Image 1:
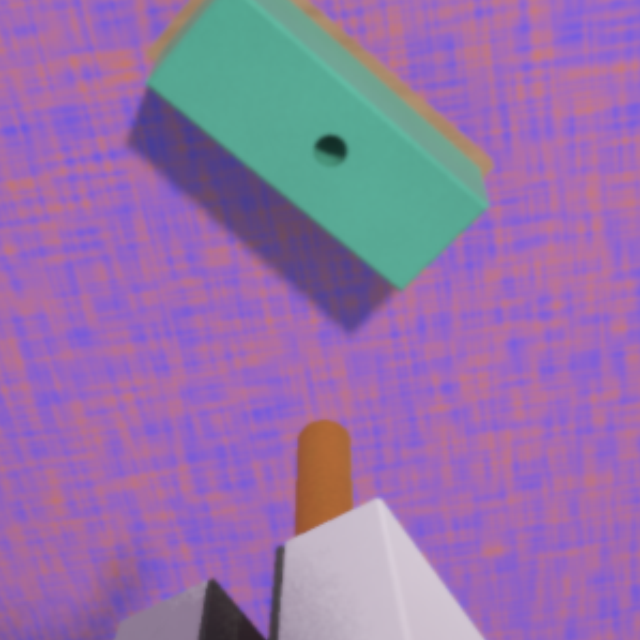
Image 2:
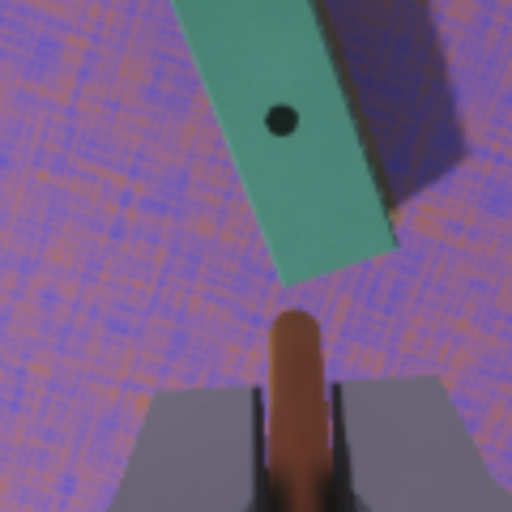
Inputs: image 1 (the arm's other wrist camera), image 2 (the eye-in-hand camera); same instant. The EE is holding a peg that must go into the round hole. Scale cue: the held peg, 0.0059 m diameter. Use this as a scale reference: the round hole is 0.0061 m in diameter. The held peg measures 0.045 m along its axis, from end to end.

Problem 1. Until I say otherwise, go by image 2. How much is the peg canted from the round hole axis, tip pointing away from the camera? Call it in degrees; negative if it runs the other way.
1
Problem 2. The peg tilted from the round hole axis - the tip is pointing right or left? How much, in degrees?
1° right
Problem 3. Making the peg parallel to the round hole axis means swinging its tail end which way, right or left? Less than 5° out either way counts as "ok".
ok
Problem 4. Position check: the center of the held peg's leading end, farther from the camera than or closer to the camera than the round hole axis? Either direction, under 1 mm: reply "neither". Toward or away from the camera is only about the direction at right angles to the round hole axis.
neither
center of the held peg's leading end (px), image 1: x=324, y=441
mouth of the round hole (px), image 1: x=330, y=150
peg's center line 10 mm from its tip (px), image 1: x=324, y=498
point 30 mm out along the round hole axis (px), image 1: x=327, y=220
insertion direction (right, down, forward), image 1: [0.00, -0.48, 0.88]
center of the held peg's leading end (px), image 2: x=295, y=333
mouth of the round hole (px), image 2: x=282, y=120
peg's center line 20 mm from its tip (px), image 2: x=299, y=416
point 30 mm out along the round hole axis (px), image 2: x=286, y=172
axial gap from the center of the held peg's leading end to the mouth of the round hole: 89.2 mm
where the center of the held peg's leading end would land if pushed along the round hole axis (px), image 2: x=279, y=118
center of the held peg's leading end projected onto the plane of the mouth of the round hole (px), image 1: x=334, y=151
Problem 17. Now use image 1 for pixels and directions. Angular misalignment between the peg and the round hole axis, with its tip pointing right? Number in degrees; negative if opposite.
-1
